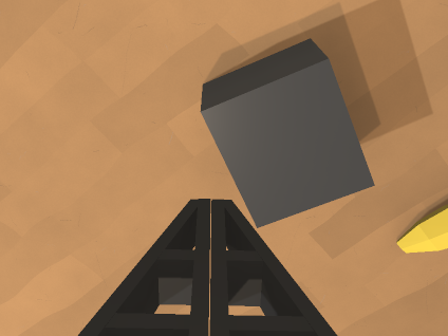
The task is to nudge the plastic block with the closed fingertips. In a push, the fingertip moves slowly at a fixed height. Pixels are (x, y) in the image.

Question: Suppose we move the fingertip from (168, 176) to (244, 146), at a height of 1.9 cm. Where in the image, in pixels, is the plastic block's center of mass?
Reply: (284, 132)

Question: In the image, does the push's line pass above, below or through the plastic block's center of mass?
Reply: Through it

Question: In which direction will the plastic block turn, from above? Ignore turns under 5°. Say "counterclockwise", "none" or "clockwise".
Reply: none
